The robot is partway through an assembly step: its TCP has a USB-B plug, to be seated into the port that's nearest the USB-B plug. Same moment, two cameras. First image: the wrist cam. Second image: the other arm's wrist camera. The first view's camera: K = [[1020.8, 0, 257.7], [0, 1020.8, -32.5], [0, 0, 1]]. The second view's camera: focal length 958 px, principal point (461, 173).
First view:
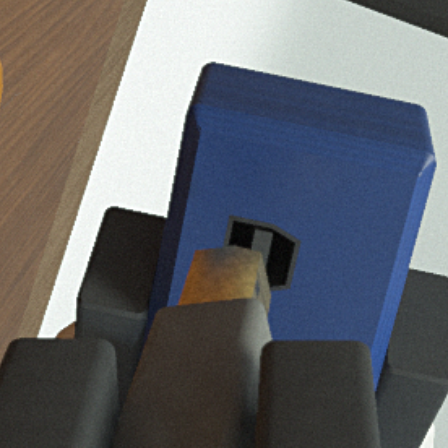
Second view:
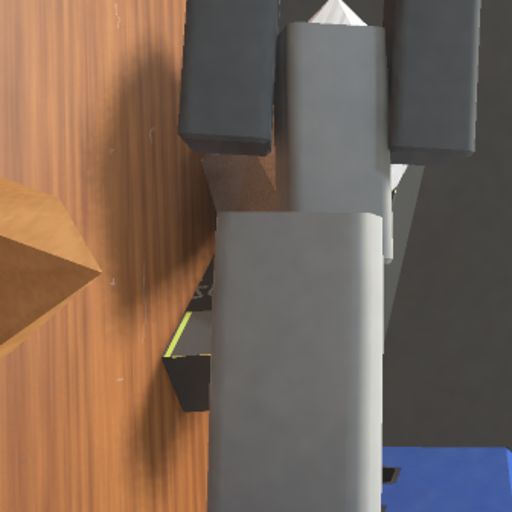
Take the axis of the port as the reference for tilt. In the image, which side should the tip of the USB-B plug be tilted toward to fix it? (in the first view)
Left

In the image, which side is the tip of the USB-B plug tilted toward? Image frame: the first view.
Right

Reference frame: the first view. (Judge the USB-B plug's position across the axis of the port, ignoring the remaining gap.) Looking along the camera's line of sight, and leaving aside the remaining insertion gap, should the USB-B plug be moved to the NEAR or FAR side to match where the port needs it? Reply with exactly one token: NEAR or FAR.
FAR

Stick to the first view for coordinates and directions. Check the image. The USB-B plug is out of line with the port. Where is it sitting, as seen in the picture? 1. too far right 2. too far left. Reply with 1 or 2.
2

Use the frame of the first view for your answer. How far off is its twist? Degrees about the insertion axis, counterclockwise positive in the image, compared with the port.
+23

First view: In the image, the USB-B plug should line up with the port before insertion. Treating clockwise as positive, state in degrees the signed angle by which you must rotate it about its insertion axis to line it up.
+23°
